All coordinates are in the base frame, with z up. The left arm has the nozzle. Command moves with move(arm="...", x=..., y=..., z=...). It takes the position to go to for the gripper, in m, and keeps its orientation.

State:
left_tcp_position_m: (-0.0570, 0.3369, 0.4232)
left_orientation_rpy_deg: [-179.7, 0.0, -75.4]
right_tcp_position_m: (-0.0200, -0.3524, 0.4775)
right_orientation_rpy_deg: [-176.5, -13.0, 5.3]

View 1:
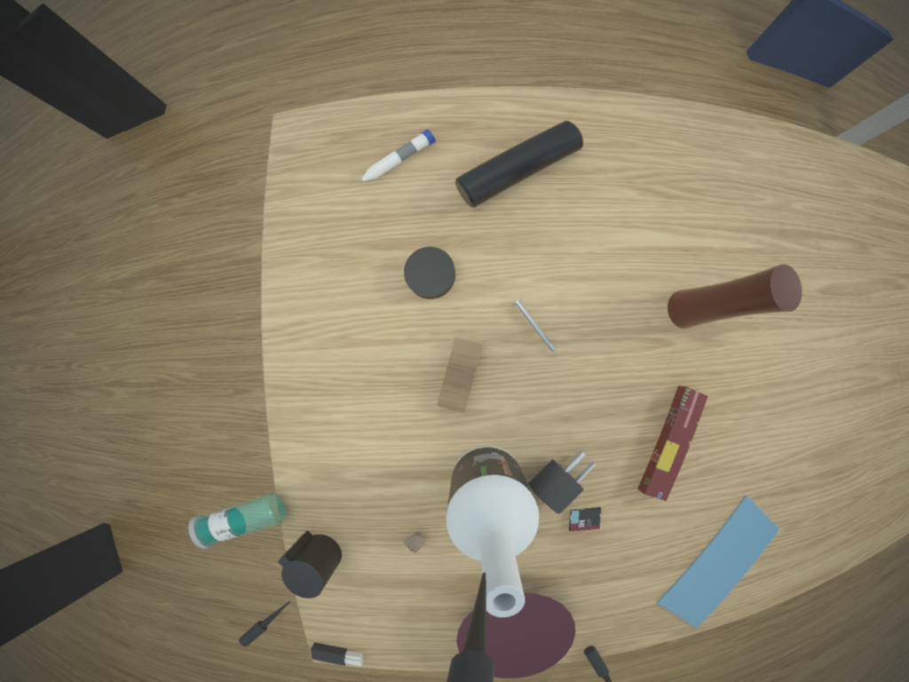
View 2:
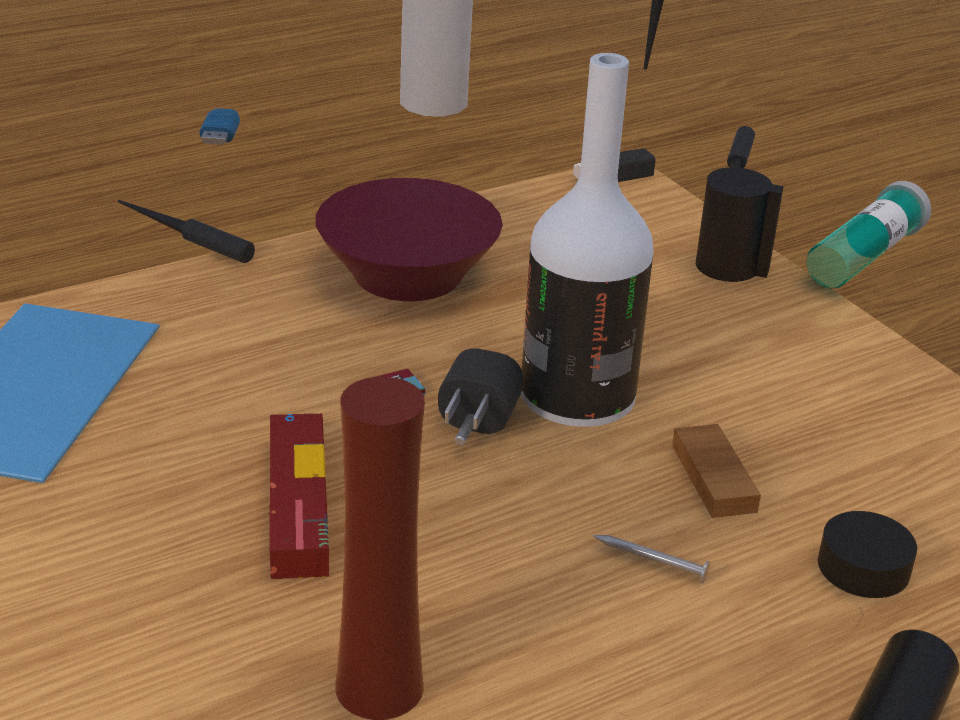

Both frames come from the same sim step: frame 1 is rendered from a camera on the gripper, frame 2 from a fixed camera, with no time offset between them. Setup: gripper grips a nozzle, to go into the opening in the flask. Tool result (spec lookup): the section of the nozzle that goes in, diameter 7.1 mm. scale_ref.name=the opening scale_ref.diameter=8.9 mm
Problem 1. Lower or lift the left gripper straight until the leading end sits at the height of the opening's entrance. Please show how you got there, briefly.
Now at (-0.0570, 0.3369, 0.4232)
Move by (0.0000, 0.0000, -0.0002)
x: -0.0570 + 0.0000 = -0.0570
y: 0.3369 + 0.0000 = 0.3369
z: 0.4232 - 0.0002 = 0.4230
Final answer: move(arm="left", x=-0.0570, y=0.3369, z=0.4230)

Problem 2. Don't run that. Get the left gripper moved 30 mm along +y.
move(arm="left", x=-0.0570, y=0.3669, z=0.4232)

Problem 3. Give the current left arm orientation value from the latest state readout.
[-179.7, 0.0, -75.4]
